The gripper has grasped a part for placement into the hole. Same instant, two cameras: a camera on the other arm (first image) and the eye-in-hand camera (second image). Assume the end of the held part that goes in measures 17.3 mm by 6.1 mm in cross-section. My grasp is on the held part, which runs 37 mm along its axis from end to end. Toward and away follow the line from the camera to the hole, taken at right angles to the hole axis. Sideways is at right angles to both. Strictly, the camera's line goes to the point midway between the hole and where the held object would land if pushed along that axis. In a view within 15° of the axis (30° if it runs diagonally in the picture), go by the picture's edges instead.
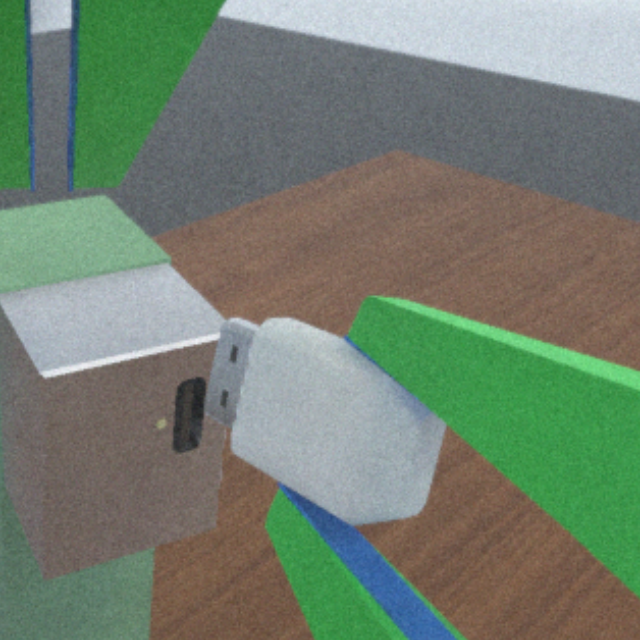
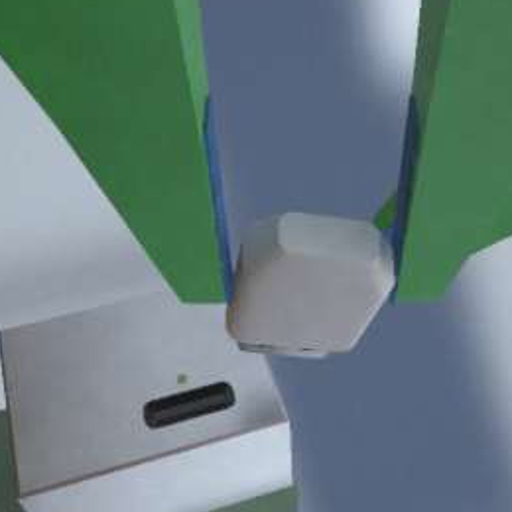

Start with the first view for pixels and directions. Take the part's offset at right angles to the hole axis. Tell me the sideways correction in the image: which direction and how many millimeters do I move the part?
Left, 11 mm
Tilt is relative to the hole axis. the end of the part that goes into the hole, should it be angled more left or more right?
right
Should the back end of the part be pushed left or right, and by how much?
Left, 16°
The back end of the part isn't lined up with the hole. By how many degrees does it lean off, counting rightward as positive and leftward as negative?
+16°
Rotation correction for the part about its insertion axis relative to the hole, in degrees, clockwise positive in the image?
-17
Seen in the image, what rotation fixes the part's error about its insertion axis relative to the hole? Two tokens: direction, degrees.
anticlockwise 17
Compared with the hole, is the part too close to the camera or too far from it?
Too close
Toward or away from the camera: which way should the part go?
Away from the camera
